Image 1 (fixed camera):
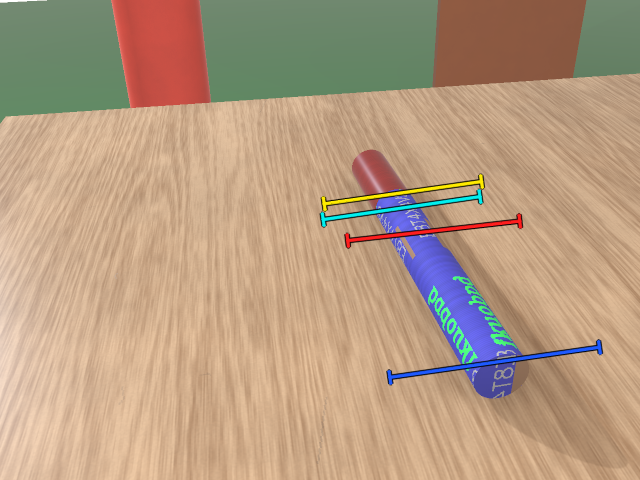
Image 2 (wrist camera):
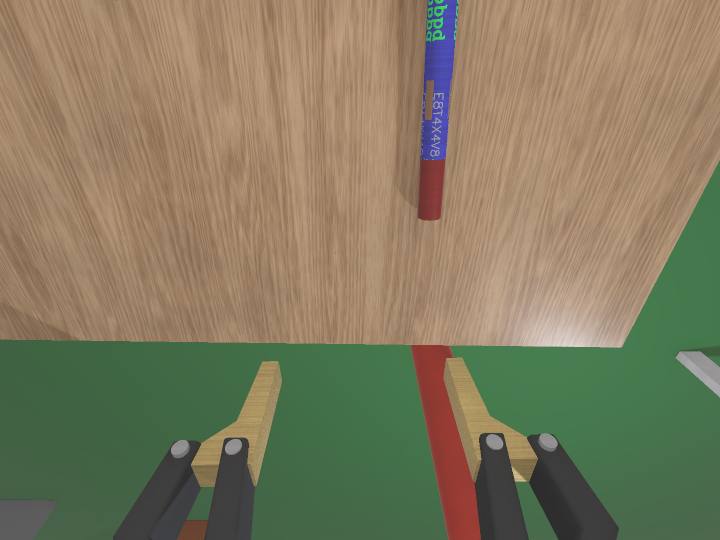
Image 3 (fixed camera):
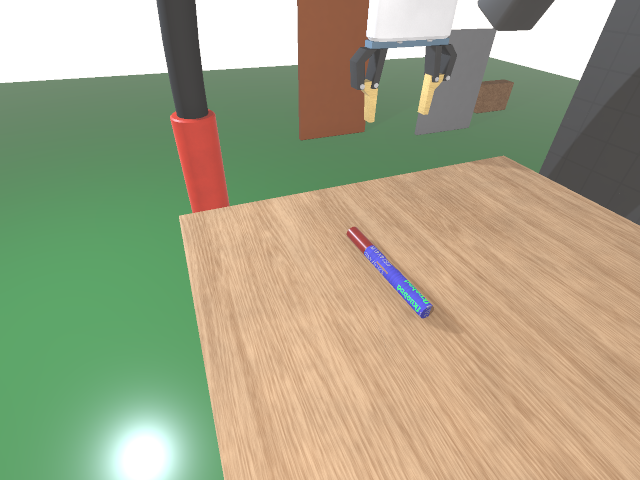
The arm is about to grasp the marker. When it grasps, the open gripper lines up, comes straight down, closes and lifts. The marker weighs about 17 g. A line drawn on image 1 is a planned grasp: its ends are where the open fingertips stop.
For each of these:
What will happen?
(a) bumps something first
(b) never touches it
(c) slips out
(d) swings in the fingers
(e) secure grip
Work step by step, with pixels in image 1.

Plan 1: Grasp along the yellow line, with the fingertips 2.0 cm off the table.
Open fingertips: [324, 203] and [481, 181]
Way in: clear.
Between the pads: nothing. They close 0.4 cm short of it.
Answer: b
